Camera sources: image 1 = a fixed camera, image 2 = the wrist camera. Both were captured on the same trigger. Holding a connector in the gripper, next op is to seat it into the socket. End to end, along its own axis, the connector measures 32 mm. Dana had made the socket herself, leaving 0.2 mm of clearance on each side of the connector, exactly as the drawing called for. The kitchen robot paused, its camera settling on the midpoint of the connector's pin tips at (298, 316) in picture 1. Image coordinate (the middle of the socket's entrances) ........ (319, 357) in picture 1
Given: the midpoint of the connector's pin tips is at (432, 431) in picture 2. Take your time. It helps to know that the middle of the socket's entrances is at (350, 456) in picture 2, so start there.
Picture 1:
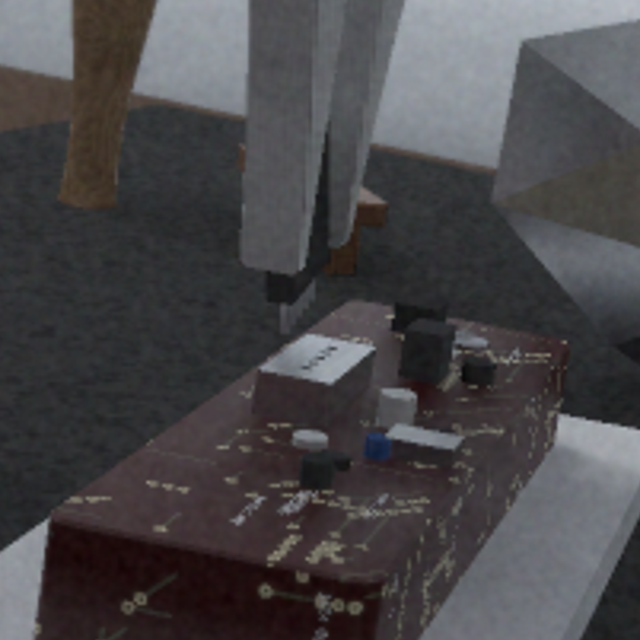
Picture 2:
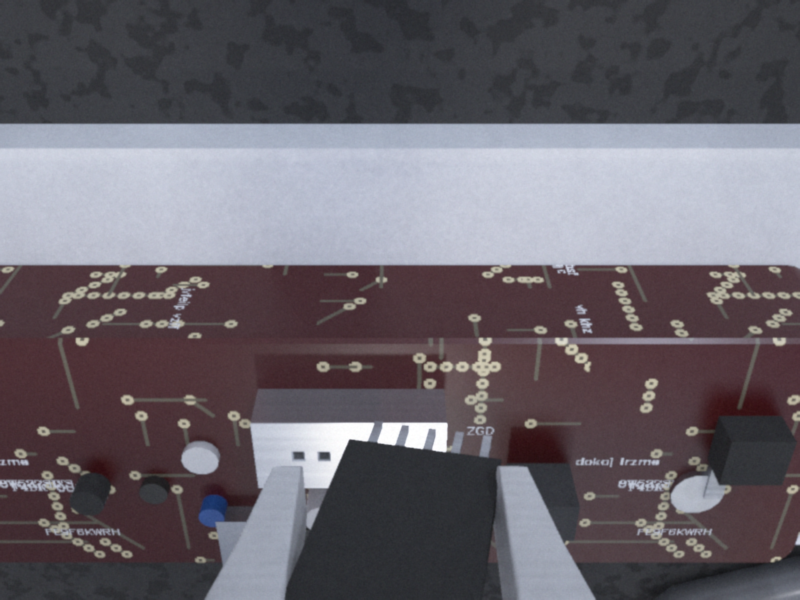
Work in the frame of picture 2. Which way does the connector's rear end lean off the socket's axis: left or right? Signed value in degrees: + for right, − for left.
-12

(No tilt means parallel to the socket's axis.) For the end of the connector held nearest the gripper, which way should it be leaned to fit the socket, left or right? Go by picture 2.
right

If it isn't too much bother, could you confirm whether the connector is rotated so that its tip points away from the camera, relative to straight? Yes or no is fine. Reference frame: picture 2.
Yes

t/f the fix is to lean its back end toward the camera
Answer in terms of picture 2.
false

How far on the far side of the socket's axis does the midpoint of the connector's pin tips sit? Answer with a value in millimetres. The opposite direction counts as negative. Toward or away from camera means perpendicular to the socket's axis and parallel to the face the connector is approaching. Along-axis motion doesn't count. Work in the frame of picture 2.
-8

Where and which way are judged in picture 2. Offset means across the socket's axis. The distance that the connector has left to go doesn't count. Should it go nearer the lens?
No
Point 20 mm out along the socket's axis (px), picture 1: (337, 237)
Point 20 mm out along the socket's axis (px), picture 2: (341, 578)
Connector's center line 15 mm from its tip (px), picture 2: (409, 512)
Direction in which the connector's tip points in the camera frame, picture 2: [0.20, -0.46, 0.86]
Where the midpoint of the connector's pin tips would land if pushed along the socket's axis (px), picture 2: (431, 415)
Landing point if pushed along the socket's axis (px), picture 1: (295, 334)
